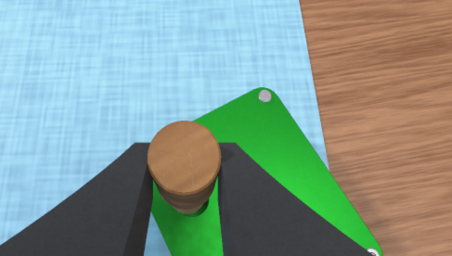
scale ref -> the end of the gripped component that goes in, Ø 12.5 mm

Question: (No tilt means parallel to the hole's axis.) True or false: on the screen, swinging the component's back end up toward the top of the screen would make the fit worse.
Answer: False
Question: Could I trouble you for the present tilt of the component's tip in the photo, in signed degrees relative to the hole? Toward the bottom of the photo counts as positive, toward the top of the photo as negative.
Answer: -3°
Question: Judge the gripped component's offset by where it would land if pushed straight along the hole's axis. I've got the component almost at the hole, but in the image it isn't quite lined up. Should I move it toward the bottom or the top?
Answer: top
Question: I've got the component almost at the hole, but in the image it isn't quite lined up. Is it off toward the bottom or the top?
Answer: bottom
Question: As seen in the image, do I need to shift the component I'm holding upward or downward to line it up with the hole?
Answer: upward
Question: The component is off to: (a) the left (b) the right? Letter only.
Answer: a
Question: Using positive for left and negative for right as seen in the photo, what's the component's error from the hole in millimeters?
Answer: +1.6 mm
